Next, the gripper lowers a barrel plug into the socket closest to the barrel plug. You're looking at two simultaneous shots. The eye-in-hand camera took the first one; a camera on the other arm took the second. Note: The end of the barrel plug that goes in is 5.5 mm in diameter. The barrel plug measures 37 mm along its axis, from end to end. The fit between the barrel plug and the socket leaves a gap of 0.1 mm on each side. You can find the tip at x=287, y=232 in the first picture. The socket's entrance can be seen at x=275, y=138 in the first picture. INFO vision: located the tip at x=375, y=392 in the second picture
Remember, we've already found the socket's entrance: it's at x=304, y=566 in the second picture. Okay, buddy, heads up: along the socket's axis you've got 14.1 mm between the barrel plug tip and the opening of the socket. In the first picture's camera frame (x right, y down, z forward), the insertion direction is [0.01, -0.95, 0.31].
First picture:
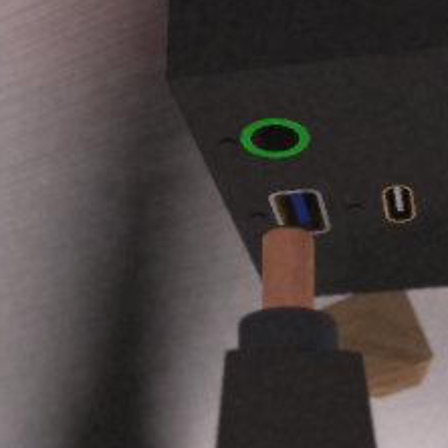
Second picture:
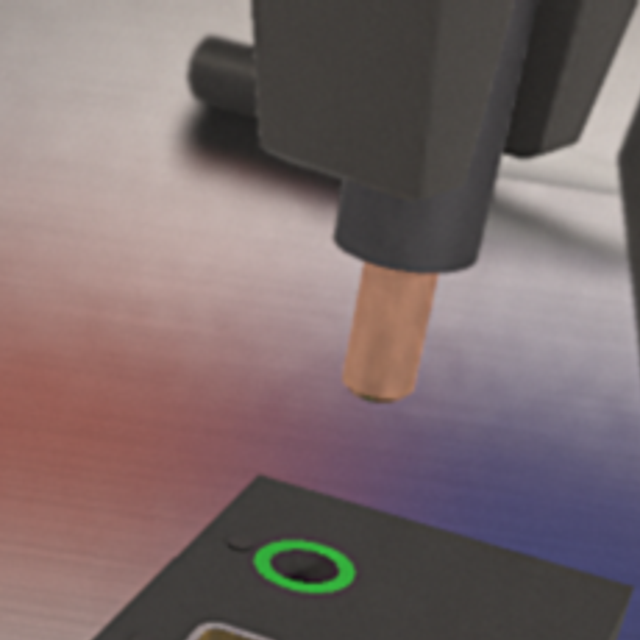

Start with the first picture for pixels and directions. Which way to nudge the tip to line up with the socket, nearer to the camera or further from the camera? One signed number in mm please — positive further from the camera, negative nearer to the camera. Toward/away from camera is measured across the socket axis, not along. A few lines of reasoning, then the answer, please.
The first picture: tip at x=287, y=232, socket at x=275, y=138
The second picture: tip at x=375, y=392, socket at x=304, y=566
Let g be the gap along the axis, d the offset away from the first picture's camera, and s the offset to the right in the first picture
s ≈ 1.5 mm
In the first picture it looks 9.9 mm out along the axis: 0.84 g + 0.54 d = 9.9
In the second picture it looks 13.6 mm out along the axis: 0.88 g - 0.43 d - 0.21 s = 13.6
Solving: g = 14.1 mm, d = -3.6 mm
Answer: 3.6
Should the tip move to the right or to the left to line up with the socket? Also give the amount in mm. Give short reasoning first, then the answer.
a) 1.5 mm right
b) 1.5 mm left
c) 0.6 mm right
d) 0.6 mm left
Tip at x=287, y=232, socket at x=275, y=138
Gap along the axis ≈ 14.1 mm
Pushed straight in, it lands at x=287, y=120
Its miss has a component of 12.7 px to the right
Scale that way ≈ 8.74 px/mm
Offset = 12.7 / 8.74 = 1.5 mm
Answer: b
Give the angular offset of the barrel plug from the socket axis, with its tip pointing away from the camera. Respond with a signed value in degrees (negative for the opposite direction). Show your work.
If it were straight, the barrel plug would be seen about 62° from end-on
It's seen about 62° from end-on
Its back end leans 62 - 62 = 0°
Answer: 0
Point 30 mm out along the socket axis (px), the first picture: x=274, y=380
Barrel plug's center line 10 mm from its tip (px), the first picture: x=288, y=317
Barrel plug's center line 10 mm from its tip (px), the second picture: x=402, y=261
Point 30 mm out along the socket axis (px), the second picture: x=376, y=181
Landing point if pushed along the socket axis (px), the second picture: x=342, y=557
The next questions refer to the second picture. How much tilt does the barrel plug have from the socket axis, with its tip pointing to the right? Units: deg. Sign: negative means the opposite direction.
0
